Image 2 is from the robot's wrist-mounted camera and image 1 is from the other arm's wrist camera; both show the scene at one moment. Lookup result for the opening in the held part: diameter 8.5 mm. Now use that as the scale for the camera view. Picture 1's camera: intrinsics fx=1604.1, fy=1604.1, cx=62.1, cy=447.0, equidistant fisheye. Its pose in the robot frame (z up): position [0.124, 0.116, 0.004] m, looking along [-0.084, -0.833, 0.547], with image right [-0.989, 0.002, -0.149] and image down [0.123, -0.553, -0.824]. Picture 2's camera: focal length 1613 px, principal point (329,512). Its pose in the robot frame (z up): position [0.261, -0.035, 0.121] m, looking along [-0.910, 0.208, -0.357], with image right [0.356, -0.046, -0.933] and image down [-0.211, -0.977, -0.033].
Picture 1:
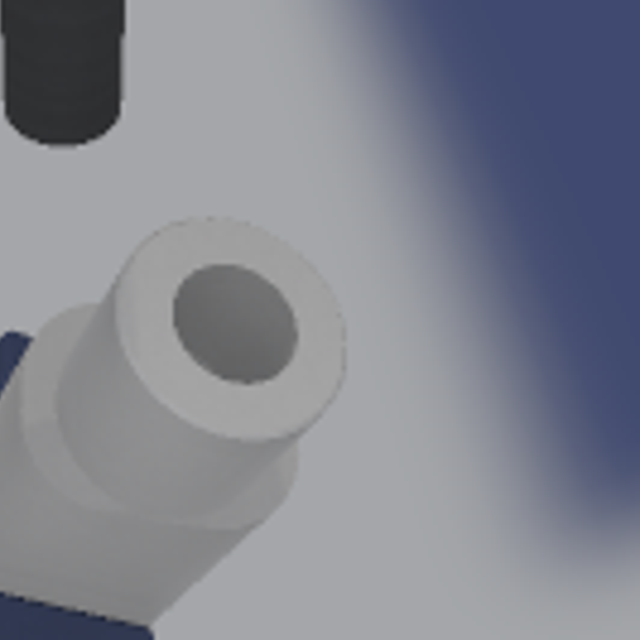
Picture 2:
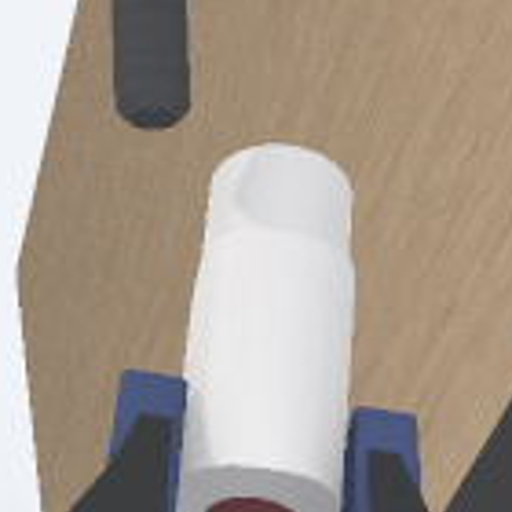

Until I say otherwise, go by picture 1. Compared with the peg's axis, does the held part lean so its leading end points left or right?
right

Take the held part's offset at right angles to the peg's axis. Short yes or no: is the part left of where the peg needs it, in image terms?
No

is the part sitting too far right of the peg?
yes

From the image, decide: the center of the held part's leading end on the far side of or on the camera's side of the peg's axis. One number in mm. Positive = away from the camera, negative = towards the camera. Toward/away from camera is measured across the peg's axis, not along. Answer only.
-14.5

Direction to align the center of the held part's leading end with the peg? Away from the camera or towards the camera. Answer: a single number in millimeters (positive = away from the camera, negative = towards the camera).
14.5

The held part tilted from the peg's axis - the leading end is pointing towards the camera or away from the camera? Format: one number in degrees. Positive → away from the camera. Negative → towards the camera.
-9.1
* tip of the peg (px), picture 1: (62,120)
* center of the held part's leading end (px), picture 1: (235,323)
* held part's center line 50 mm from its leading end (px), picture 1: (32,577)
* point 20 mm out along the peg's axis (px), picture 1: (62,307)
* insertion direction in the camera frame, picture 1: [0.00, -0.56, -0.83]
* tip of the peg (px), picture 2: (153,119)
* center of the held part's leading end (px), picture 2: (281,191)
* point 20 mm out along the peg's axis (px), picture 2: (160,304)
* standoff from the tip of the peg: 2.7 mm
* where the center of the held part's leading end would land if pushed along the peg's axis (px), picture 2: (280,168)
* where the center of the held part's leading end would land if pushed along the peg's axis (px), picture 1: (239,295)
